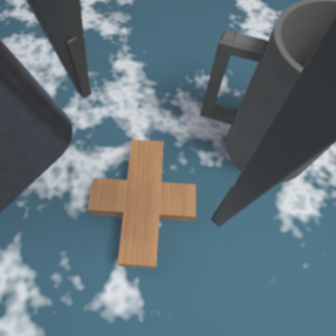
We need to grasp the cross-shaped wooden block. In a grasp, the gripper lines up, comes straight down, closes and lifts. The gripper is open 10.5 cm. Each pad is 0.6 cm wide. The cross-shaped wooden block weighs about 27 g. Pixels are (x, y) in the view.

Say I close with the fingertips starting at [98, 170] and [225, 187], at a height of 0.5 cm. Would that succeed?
Yes
